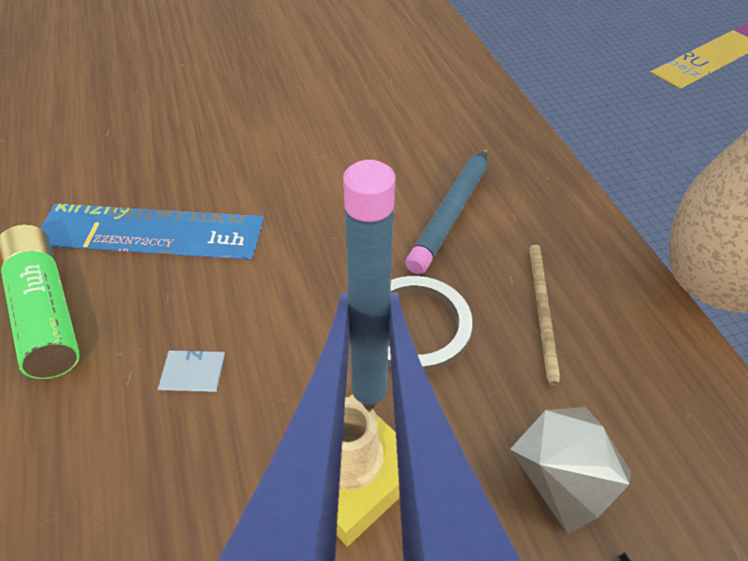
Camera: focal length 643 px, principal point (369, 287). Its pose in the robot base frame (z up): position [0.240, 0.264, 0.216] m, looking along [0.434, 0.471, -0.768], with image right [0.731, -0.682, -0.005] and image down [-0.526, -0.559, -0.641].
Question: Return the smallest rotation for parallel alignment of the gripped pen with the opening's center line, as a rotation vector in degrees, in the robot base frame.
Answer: [0, -1, 0]

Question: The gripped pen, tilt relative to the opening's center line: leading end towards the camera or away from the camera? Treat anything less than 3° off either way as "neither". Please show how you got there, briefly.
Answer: If it were straight, the gripped pen would be seen about 29° from end-on
It's seen about 30° from end-on
Its top leans 30 - 29 = 1° away from the camera, so its leading end points towards the camera
So: neither

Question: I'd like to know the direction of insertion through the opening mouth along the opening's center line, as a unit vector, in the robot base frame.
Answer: [0.00, 0.00, -1.00]

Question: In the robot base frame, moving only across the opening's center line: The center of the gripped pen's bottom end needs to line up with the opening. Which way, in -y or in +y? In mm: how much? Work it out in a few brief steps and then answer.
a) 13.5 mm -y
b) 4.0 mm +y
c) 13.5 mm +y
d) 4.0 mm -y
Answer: Move right ≈ -6.6 mm, along [0.76, -0.65, 0.00]
Move away from the camera ≈ -0.4 mm, along [0.65, 0.76, 0.00]
y: -6.6 × -0.65 + -0.4 × 0.76 = 4.0 mm
So: b

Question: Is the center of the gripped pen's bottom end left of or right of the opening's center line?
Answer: right
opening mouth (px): (347, 423)
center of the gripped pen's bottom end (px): (369, 410)
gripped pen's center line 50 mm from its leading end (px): (369, 305)
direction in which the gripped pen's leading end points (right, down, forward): [0.00, 0.65, 0.76]
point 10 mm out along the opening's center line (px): (346, 406)
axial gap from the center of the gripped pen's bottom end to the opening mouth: 6.2 mm
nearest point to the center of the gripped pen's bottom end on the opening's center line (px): (347, 413)
